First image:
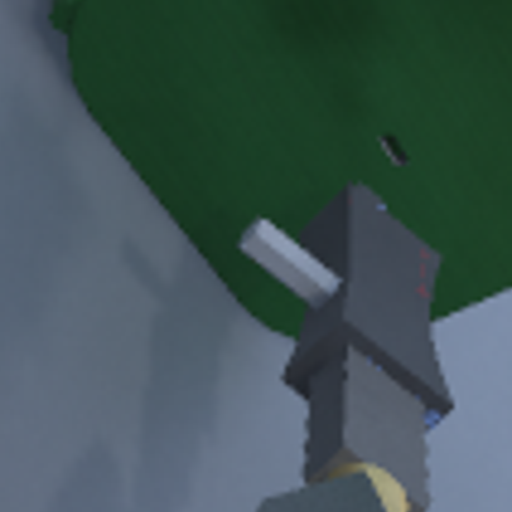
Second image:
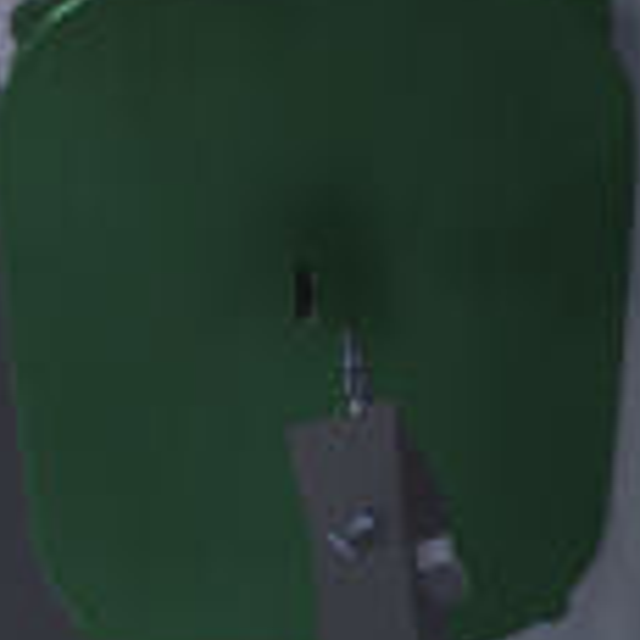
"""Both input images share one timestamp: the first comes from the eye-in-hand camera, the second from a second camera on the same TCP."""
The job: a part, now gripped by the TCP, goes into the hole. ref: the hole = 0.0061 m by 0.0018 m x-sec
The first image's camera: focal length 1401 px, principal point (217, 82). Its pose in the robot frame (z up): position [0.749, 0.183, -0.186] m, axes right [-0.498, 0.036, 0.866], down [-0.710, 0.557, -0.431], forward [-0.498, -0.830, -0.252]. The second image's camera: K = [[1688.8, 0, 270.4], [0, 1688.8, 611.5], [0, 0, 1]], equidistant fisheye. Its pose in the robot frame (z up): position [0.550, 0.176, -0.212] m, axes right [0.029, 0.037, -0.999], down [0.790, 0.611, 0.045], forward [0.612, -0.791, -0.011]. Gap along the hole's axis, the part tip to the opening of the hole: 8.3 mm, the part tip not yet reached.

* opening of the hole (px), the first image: (394, 149)
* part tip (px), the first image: (370, 193)
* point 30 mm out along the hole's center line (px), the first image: (431, 298)
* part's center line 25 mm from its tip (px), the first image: (368, 278)
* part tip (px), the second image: (355, 342)
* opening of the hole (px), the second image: (304, 295)
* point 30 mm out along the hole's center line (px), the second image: (323, 441)
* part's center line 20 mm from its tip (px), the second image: (373, 498)
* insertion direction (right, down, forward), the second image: [-0.04, -0.58, 0.81]
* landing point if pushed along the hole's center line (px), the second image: (349, 306)
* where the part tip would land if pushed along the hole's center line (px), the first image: (362, 156)

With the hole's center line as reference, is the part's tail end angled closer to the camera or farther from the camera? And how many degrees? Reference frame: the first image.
17 degrees closer

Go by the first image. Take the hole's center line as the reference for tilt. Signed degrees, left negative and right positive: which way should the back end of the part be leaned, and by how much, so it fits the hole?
+5°

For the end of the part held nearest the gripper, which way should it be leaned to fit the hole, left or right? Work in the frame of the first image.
right

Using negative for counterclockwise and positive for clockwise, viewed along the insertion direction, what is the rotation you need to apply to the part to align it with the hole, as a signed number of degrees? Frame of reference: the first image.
+21°

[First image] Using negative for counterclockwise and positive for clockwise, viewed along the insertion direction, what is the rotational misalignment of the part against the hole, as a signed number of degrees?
-21°

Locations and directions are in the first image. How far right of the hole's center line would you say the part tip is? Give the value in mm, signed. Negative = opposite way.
-4.7

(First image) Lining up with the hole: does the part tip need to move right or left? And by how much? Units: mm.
4.7 mm right

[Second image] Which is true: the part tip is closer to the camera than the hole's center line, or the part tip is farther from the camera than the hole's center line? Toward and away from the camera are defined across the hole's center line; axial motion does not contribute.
farther
